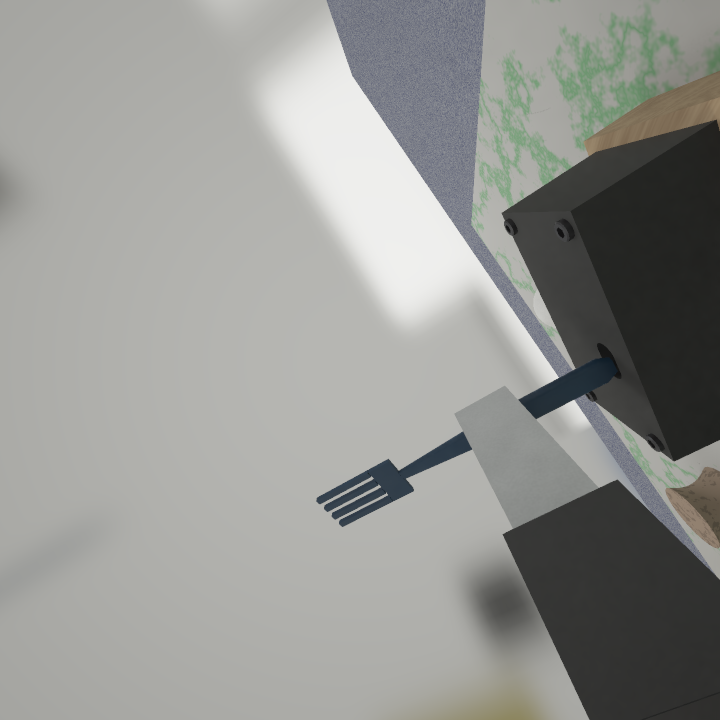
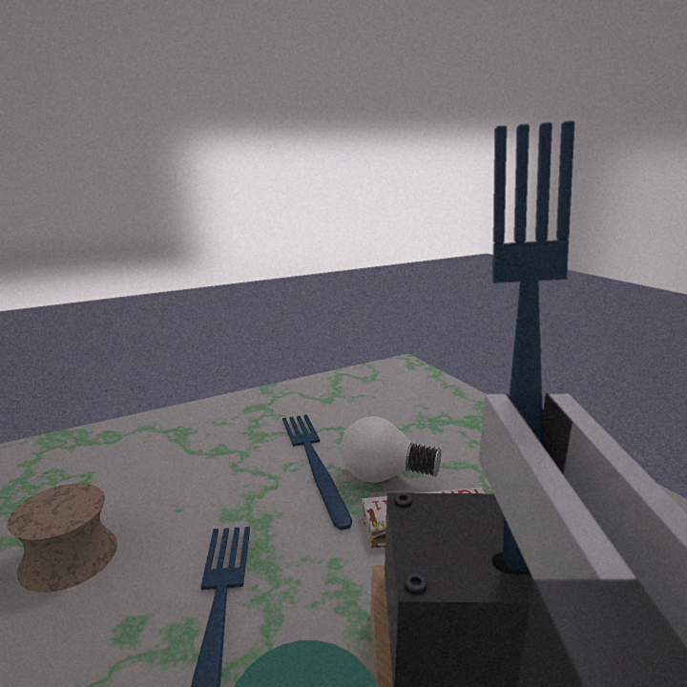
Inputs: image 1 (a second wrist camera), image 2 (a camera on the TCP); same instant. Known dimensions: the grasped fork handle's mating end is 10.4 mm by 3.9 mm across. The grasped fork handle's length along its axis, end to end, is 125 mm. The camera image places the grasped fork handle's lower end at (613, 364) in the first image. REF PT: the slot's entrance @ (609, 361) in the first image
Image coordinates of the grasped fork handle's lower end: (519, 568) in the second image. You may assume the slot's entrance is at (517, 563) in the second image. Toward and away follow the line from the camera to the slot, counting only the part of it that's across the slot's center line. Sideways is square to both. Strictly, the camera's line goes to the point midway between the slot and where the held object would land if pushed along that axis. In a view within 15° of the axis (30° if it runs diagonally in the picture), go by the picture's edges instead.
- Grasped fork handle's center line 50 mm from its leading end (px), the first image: (482, 432)
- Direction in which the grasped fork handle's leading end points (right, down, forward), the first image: [0.80, -0.52, -0.28]
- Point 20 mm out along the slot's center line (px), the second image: (524, 509)
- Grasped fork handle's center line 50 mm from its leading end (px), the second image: (524, 414)
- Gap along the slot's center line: 0.4 mm
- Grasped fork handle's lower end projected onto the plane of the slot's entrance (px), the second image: (519, 569)
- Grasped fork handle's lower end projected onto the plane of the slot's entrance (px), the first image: (614, 363)
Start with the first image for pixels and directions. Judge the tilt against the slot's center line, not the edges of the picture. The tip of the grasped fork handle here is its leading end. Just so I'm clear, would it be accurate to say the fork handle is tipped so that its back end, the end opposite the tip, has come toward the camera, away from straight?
No
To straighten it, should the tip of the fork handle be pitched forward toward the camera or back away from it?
The tip should be pitched back away from the camera.
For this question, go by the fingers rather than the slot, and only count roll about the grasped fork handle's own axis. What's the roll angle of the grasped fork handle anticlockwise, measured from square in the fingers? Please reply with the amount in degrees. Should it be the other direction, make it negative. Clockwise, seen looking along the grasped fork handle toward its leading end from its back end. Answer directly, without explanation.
-2.3
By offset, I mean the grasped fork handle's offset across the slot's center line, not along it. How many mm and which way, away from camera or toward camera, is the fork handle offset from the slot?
2.2 mm toward the camera.
